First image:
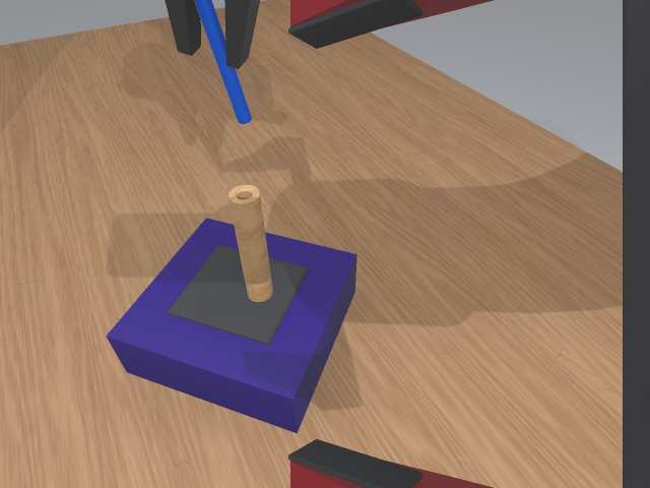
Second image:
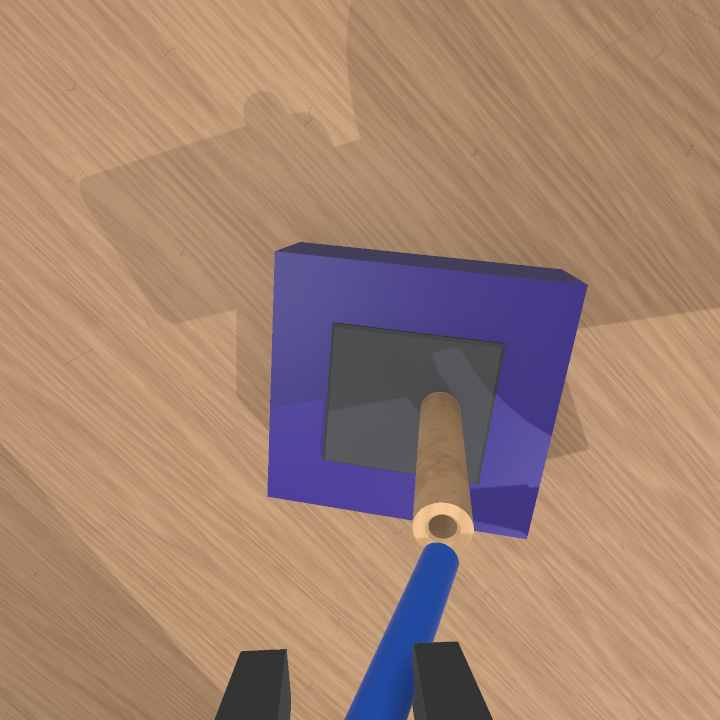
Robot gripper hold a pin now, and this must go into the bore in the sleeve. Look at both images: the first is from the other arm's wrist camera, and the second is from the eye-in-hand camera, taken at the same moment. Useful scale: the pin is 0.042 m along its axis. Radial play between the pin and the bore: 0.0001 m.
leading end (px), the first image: [245, 121]
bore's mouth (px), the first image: [244, 194]
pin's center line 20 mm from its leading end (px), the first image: [225, 63]
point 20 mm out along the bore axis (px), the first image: [236, 145]
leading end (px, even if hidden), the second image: [441, 556]
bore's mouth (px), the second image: [442, 528]
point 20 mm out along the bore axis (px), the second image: [444, 613]
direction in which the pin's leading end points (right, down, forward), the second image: [0.38, -0.23, 0.89]
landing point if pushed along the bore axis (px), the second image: [439, 471]
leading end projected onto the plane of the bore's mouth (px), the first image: [253, 175]
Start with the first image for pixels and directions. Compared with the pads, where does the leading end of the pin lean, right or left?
right
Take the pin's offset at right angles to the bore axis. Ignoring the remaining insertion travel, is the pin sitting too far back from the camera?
Yes.
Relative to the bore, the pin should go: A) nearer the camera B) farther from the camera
A
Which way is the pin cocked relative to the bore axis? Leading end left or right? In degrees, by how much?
right, 11°
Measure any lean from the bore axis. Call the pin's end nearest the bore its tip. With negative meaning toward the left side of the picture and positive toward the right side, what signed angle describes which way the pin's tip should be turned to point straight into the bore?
-11°
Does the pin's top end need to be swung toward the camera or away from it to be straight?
The top end needs to be swung toward the camera.
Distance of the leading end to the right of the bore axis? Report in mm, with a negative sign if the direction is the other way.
4.4
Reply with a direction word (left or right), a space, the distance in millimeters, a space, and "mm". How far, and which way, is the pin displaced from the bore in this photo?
right 4.4 mm
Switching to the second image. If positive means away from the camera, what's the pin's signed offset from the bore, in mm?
-12.1 mm
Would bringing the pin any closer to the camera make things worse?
Yes
